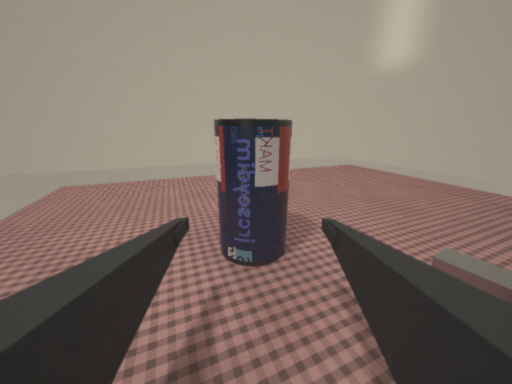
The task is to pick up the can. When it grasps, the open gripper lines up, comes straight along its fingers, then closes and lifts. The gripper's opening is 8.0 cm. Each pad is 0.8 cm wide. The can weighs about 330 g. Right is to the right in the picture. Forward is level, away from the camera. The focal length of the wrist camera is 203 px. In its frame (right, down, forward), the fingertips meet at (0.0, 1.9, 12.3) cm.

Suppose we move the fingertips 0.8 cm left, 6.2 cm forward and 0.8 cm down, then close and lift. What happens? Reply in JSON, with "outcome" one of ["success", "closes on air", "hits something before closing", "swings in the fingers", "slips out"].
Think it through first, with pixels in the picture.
Open fingertips: (202, 200) and (290, 201)
Their height above the table: 5.3 cm
Way in: clear.
The fingers overlap it by 2.3 cm from their tips.
Width at the pads: 6.1 cm
Once gripped, the pads press on it about 20° from head-on.
Weight: about 330 g
Center of mass: (253, 189)
The pads can hold that.
Answer: {"outcome": "success"}

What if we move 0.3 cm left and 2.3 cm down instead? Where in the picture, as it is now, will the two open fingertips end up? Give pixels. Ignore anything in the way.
(187, 255) and (312, 256)

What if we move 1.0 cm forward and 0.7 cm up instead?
(193, 205) and (317, 206)

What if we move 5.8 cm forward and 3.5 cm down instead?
(212, 228) and (298, 229)
